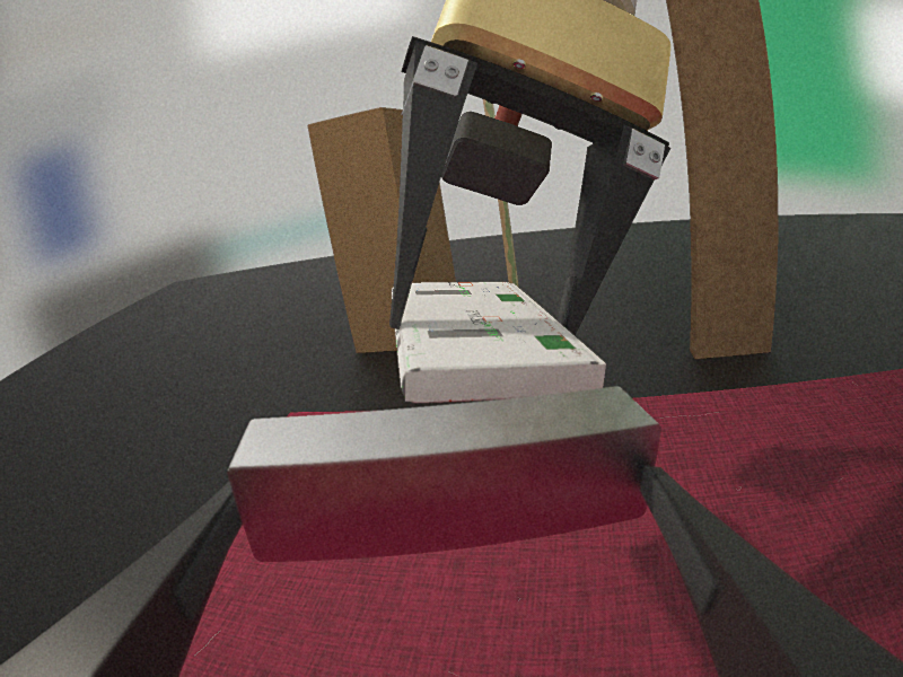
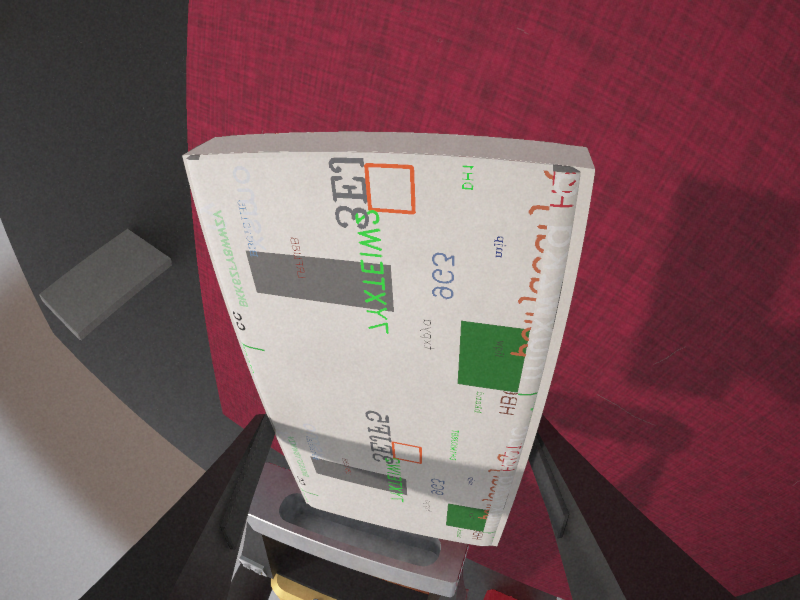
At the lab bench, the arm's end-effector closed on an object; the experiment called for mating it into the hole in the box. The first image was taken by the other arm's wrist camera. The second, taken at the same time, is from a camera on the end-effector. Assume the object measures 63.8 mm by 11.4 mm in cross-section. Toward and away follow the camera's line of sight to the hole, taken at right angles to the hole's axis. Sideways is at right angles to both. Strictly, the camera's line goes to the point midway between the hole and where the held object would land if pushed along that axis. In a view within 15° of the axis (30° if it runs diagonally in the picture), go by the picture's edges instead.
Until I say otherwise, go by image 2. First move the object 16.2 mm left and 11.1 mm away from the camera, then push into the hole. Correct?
Not yet. Twist the object 3 deg clockwise, as seen from its tail end. Then make that move, and push it straight in.
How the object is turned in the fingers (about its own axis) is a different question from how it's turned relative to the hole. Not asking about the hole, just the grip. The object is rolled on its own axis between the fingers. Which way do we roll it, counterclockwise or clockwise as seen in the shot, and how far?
Counterclockwise, 17°
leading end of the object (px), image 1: [508, 382]
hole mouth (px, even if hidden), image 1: [458, 441]
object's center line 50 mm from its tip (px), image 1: [477, 331]
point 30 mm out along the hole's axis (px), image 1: [443, 390]
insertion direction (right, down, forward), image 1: [0.13, 0.31, -0.94]
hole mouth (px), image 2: [356, 529]
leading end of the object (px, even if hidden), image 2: [400, 514]
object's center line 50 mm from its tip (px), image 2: [390, 423]
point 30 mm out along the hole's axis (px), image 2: [344, 494]
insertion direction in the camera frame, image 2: [0.05, 0.81, 0.59]
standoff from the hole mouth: 29.3 mm
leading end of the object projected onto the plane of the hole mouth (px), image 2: [403, 546]
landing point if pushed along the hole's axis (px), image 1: [536, 429]
